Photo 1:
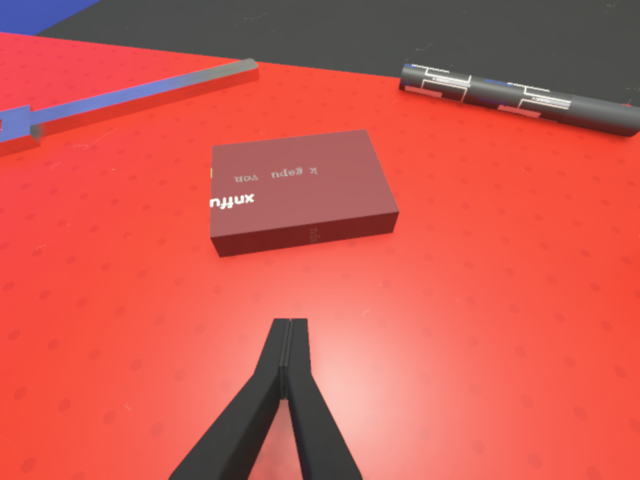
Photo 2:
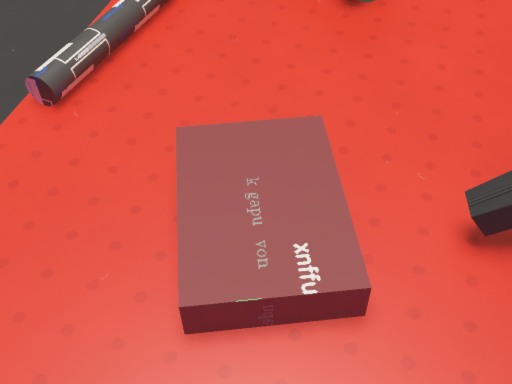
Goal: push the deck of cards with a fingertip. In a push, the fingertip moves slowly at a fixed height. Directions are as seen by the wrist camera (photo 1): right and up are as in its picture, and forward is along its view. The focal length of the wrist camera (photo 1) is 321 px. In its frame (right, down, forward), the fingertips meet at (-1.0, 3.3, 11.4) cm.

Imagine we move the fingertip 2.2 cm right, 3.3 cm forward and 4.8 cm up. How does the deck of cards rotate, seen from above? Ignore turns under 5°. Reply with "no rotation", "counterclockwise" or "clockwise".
counterclockwise

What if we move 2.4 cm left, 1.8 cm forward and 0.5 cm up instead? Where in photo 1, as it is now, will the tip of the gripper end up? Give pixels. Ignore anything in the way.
(237, 308)
